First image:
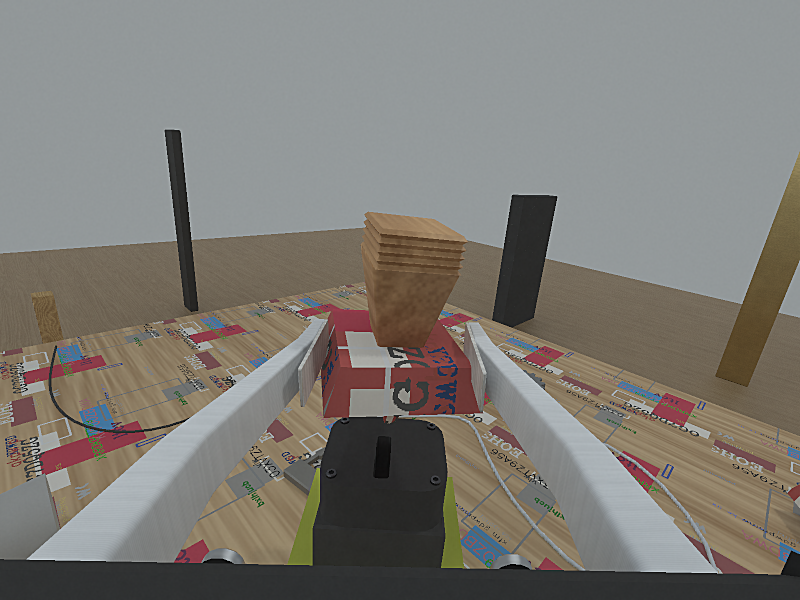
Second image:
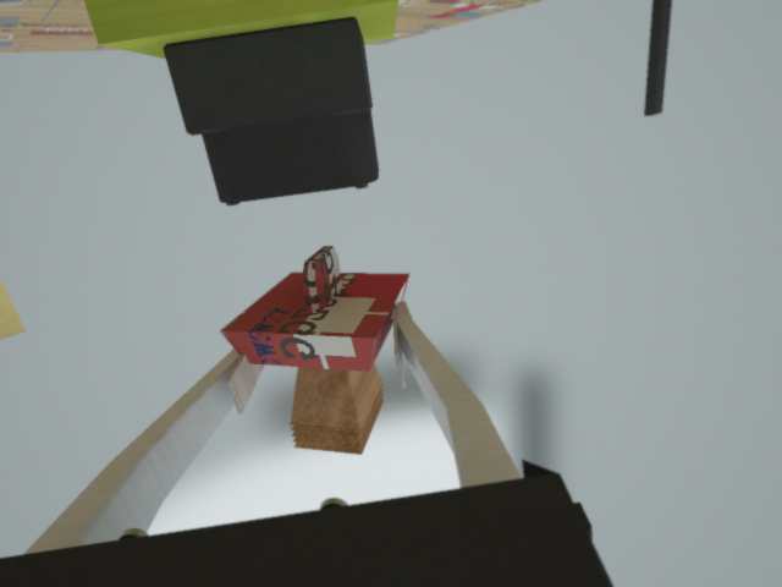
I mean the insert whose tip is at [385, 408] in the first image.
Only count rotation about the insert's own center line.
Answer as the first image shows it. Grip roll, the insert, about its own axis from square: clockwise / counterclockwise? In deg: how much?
14 degrees counterclockwise

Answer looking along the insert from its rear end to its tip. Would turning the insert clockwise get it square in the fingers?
yes
